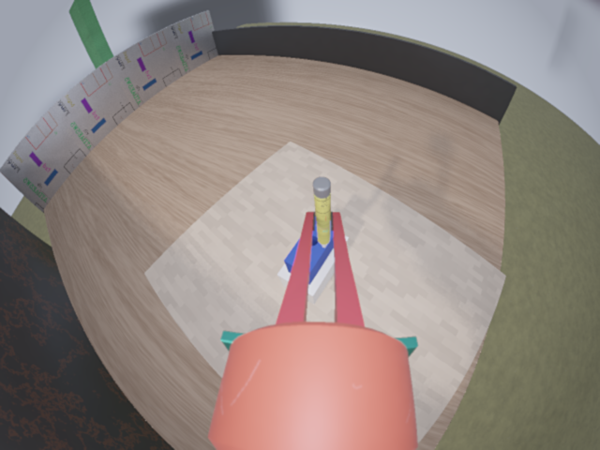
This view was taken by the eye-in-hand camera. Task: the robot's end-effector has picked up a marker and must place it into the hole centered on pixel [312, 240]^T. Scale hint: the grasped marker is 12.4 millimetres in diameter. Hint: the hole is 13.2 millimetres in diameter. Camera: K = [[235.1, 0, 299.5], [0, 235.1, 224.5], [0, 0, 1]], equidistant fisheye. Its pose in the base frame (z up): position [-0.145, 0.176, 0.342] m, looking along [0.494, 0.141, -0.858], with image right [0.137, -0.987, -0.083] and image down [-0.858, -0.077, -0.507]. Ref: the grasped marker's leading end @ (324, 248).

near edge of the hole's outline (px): (312, 245)
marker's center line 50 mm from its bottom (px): (323, 226)
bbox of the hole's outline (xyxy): [307, 235, 318, 245]
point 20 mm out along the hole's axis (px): (312, 232)
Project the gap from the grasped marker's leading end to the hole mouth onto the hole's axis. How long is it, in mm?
Hard to tell at this size: probably 0 to 28 mm. A closer look would settle it.
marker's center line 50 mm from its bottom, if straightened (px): (324, 224)
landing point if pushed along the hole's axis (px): (324, 252)
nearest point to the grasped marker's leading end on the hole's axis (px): (312, 236)
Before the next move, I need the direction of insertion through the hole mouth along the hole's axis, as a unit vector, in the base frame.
[0.00, 0.00, -1.00]
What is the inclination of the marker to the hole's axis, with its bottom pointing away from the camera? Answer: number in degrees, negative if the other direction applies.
2
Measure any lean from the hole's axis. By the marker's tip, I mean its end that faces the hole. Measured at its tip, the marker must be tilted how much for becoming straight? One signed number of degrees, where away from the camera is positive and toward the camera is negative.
-2°
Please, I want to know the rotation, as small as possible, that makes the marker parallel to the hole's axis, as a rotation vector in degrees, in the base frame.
[1, 2, 0]
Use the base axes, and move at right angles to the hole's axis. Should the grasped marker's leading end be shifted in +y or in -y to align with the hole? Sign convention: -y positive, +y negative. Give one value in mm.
-14.7
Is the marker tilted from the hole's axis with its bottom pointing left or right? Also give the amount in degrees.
right, 1 degree
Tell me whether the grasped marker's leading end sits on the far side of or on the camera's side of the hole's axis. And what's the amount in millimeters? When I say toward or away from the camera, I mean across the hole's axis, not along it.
camera's side, 15.5 mm
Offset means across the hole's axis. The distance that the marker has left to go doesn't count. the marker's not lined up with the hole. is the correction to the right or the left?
to the left
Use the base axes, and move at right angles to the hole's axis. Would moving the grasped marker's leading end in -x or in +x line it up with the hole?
+x
